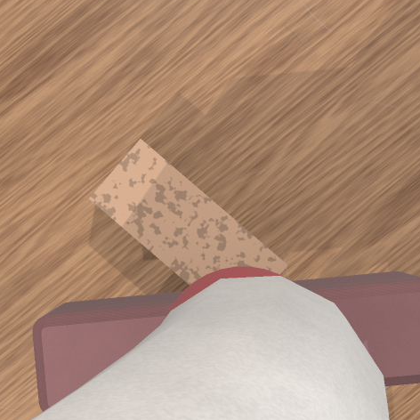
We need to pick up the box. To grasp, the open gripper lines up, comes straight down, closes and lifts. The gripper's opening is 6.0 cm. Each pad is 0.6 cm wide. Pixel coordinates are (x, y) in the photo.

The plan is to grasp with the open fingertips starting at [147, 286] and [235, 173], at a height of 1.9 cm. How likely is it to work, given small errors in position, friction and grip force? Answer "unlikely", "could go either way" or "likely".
likely
